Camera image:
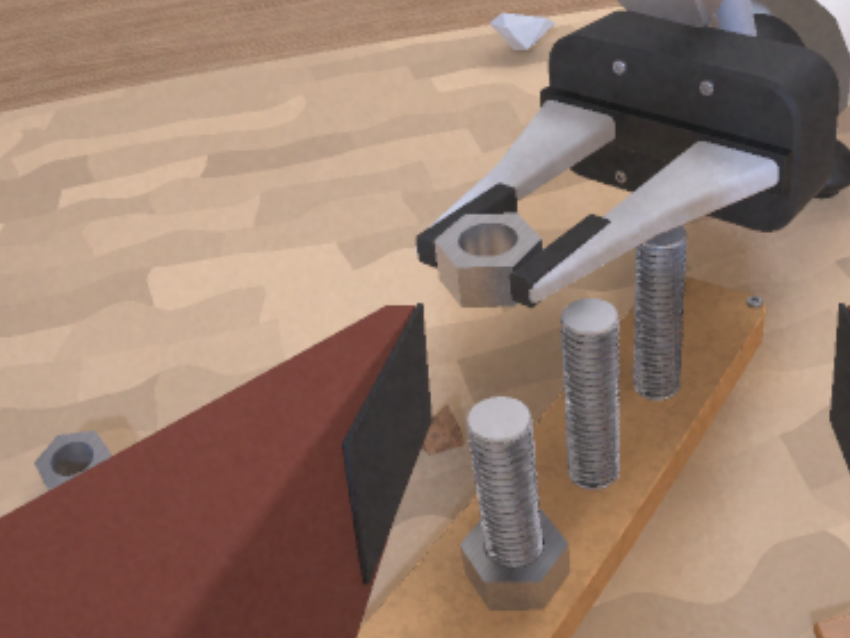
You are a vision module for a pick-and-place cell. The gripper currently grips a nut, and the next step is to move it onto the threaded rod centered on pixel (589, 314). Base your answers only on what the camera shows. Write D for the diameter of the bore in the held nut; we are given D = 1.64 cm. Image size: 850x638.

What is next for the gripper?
Move the nut 26.2 mm to the right and 16.3 mm toward the viewer. Then push it straight on.
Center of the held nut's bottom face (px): (491, 279)
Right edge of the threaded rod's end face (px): (616, 312)
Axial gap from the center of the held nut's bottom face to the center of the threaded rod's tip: 1.4 mm
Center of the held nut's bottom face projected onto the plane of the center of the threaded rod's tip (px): (491, 283)
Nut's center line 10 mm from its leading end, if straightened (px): (488, 250)
